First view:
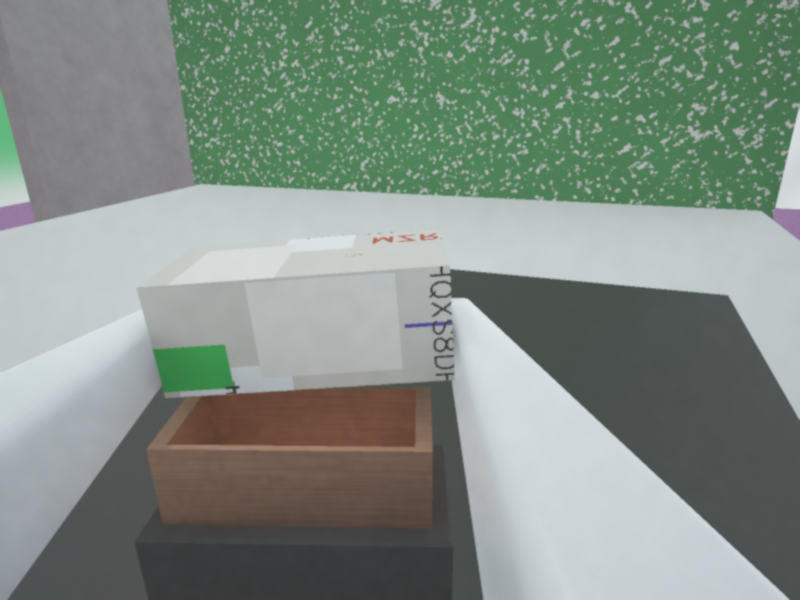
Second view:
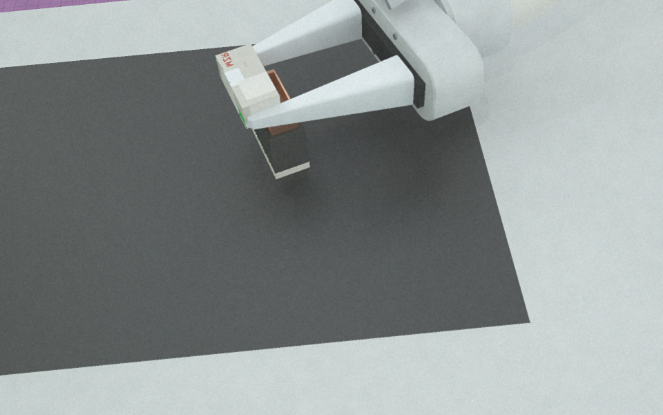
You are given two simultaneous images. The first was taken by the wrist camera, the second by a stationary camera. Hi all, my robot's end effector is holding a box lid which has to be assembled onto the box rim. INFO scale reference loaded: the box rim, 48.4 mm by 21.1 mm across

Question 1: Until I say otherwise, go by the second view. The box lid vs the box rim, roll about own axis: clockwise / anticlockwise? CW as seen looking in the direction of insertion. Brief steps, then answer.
Across its lower end, its midline runs from [232, 102] to [267, 89]
Matched to the box rim, that would run from [232, 102] to [267, 90]
So it's rolled about 2° anticlockwise
Final answer: anticlockwise
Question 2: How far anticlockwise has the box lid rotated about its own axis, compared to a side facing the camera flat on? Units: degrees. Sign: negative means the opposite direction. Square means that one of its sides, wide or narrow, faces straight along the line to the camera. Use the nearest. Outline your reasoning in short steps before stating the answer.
Across its lower end, its midline runs from [232, 102] to [267, 89]
Square to the camera, that would run from [231, 99] to [268, 93]
So it's rolled about 13° anticlockwise
Final answer: 13
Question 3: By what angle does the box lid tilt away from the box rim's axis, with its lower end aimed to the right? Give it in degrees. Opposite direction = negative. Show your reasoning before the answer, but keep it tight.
Lower end at [250, 96]
20 mm back along its center line: [247, 77]
If it were straight, that would be at [246, 76]
The difference has a component of 0.3 px to the right
At about 1.42 px/mm, that's 0.3 / 1.42 = 0.2 mm
Its upper end leans asin(0.2 / 20) = 1° that way, so its lower end points to the left
Final answer: -1
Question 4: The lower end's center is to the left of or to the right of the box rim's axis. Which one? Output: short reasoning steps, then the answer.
Lower end at [250, 96], box rim at [271, 94]
Gap along the axis ≈ 3.9 mm
Pushed straight on, it lands at [251, 99]
Its miss has a component of 21.4 px to the left
Scale that way ≈ 1.36 px/mm
Offset = 21.4 / 1.36 = 15.7 mm
Final answer: left
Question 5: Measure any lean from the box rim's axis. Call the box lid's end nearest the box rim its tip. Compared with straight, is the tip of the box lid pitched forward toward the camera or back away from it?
The tip is pitched back away from the camera.
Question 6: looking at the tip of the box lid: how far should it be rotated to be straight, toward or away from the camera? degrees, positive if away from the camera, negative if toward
-3°
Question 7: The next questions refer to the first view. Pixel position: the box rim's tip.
[301, 415]
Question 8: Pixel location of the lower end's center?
[319, 357]
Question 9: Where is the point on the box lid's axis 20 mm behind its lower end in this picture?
[306, 266]
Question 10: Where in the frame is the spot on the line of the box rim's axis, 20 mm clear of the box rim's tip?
[291, 315]
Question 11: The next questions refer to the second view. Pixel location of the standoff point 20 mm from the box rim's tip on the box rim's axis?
[268, 74]
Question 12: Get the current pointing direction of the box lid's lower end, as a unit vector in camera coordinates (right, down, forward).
[0.02, 0.53, 0.85]
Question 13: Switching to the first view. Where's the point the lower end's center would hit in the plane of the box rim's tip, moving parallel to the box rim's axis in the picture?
[320, 373]
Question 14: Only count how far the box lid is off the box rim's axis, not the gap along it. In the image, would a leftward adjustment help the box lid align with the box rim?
Yes
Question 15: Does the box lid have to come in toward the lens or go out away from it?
in
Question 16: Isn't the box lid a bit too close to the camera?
No
